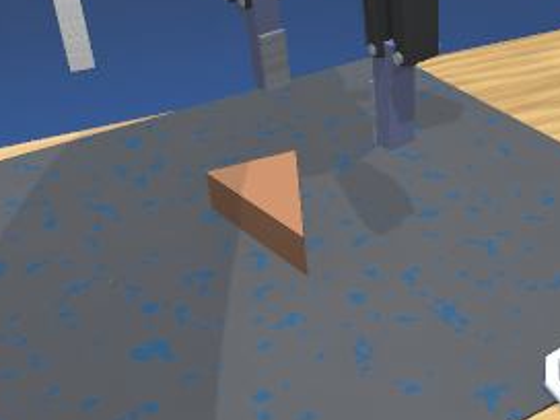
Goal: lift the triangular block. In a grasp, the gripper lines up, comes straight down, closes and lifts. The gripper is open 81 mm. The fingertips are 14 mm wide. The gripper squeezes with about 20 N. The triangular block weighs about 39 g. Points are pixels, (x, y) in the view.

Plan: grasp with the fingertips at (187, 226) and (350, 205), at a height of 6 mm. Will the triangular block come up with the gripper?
Yes
